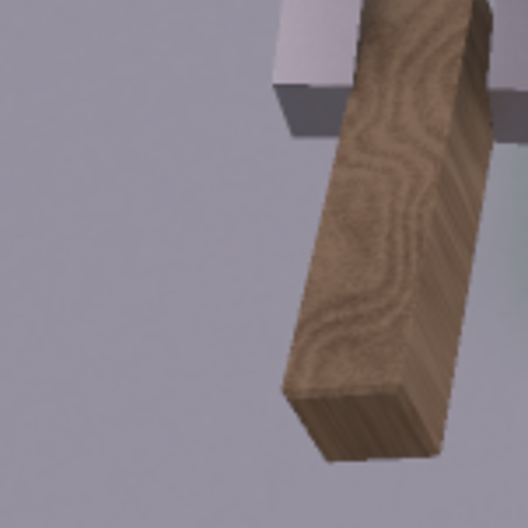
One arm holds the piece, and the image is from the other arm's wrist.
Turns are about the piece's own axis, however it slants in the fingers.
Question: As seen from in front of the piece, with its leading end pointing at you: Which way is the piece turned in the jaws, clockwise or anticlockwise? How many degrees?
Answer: 14° anticlockwise
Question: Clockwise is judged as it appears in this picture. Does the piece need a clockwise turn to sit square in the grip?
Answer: Yes
